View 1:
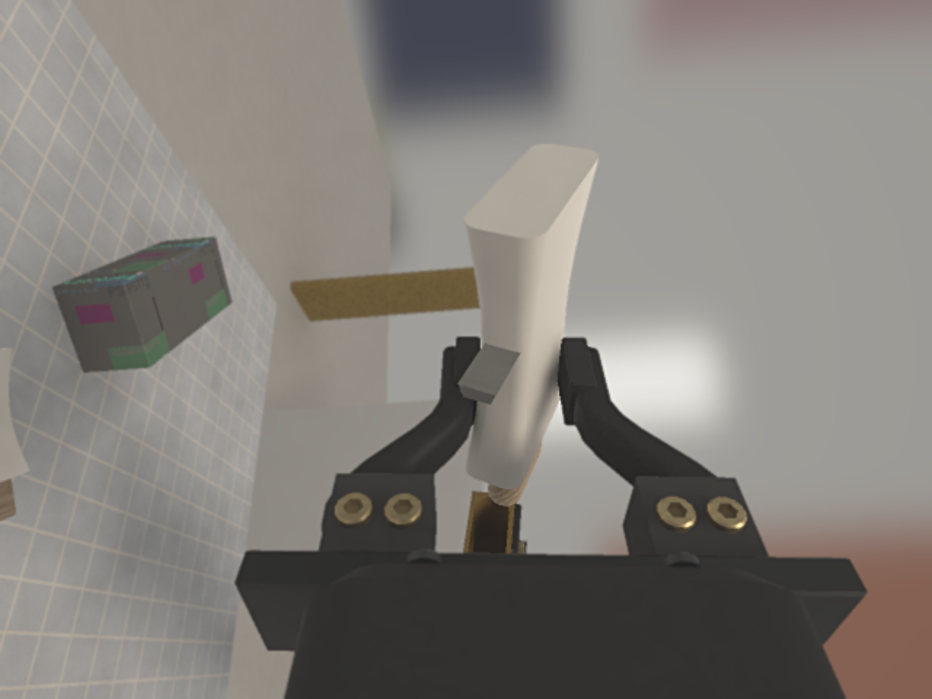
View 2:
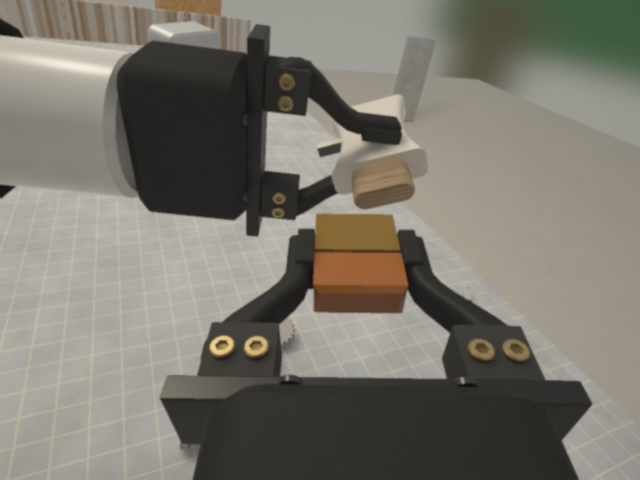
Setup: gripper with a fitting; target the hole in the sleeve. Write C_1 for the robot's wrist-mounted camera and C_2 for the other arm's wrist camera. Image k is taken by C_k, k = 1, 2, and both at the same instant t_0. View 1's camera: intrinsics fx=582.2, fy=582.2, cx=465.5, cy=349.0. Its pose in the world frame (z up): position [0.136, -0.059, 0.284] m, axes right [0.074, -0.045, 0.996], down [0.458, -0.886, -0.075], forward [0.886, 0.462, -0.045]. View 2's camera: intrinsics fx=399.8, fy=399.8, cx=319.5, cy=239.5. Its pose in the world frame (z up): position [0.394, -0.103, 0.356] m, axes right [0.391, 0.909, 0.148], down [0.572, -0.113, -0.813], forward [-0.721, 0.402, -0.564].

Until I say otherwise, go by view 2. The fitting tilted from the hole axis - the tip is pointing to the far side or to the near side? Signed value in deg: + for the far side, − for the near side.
0
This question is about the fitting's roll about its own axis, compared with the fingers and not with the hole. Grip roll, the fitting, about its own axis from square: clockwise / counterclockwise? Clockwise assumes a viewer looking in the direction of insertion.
Clockwise
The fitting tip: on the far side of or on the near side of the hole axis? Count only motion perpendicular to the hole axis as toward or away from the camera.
Near side
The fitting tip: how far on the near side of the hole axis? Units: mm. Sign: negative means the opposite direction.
3.0
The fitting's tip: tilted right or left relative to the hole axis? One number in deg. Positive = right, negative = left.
0
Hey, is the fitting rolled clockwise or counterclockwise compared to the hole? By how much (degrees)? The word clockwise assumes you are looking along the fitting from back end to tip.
Clockwise, 16 degrees
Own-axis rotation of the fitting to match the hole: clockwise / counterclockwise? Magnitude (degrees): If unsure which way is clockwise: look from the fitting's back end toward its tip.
Counterclockwise, 16 degrees
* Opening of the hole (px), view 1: (488, 536)
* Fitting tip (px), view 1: (515, 471)
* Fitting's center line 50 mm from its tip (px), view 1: (527, 314)
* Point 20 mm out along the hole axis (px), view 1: (490, 487)
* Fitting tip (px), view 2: (384, 196)
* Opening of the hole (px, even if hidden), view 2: (353, 227)
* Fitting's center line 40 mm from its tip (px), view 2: (374, 148)
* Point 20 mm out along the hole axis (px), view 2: (350, 196)
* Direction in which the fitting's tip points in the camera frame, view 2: [-0.01, 0.64, -0.77]
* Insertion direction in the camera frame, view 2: [-0.01, 0.64, -0.77]
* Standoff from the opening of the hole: 12.1 mm
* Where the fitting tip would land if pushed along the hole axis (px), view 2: (388, 215)
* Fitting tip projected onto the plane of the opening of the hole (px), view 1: (512, 500)
